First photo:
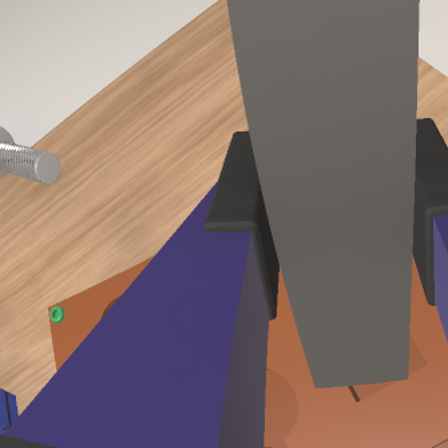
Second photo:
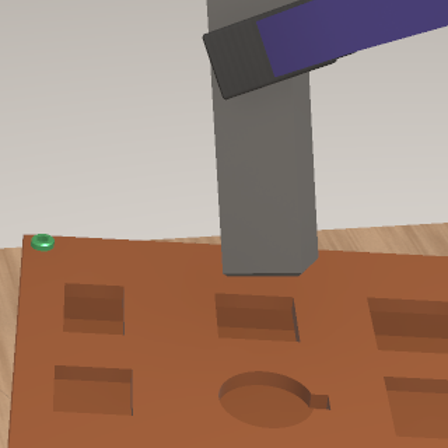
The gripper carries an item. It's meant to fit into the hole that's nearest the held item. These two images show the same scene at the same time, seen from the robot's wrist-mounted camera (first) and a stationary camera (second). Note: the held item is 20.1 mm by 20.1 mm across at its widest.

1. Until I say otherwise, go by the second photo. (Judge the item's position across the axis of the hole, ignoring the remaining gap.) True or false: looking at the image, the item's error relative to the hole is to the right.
True
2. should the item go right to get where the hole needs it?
no
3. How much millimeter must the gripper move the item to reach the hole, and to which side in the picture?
2.2 mm to the left
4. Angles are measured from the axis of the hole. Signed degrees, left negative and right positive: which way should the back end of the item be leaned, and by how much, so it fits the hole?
+10.1°
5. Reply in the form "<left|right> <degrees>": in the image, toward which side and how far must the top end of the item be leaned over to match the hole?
right 10.1
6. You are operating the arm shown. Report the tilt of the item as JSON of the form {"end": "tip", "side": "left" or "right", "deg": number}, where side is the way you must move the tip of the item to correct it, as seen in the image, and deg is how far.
{"end": "tip", "side": "left", "deg": 10.1}
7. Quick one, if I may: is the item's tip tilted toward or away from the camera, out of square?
Toward
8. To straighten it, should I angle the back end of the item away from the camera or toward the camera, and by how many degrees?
Toward the camera, 20.8 degrees
